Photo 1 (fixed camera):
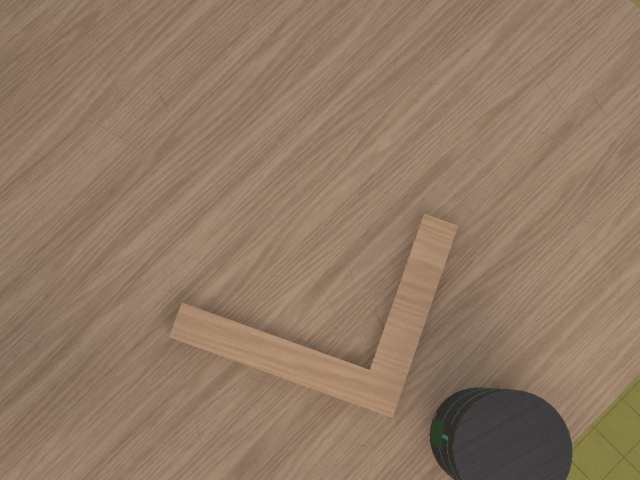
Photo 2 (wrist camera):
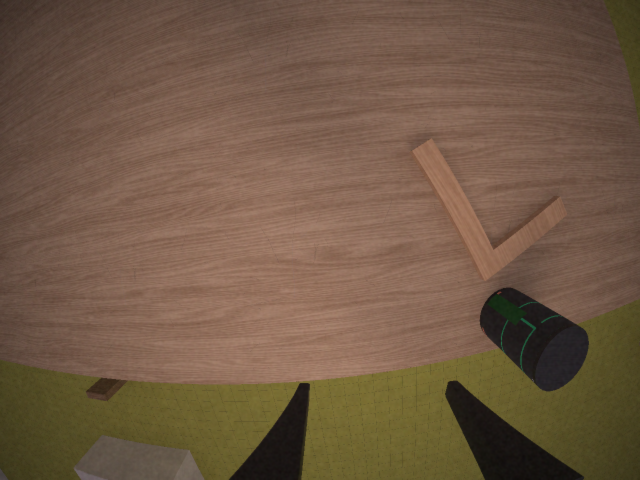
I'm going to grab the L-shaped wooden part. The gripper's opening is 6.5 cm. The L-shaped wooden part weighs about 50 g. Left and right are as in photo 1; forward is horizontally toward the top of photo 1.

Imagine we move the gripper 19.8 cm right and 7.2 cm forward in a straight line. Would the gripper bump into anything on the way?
No.
